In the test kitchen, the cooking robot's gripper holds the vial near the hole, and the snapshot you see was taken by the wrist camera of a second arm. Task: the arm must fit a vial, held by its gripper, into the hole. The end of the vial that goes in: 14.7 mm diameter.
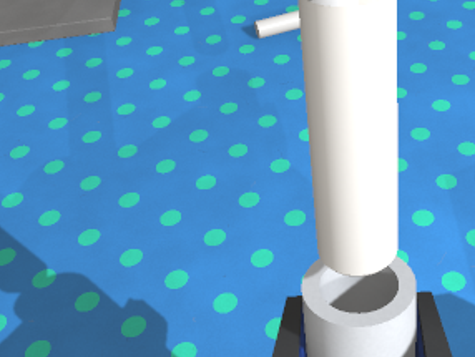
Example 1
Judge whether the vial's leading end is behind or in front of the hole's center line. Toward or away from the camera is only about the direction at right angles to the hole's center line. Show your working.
Tip at [357, 250], hole at [358, 284]
Gap along the axis ≈ 9.9 mm
Pushed straight in, it lands at [359, 291]
Its miss has a component of 7.4 px toward the viewer
Scale that way ≈ 3.66 px/mm
Offset = 7.4 / 3.66 = 2.0 mm
=> in front

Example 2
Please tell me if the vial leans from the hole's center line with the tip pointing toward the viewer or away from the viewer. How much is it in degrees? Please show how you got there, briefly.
Tip at [357, 250]
30 mm back along its center line: [352, 112]
If it were straight, that would be at [352, 106]
The difference has a component of 5.3 px toward the viewer
At about 2.94 px/mm, that's 5.3 / 2.94 = 1.8 mm
Its back end leans asin(1.8 / 30) = 3° that way, so its tip points away from the viewer
=> away, 3 deg

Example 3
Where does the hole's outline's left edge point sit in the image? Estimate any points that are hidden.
[318, 285]
